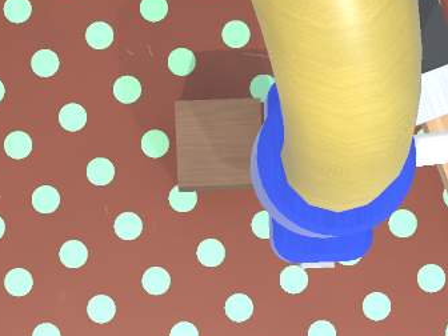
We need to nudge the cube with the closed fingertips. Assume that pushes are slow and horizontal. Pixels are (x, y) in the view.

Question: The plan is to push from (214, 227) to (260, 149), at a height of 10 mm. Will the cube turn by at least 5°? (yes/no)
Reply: yes
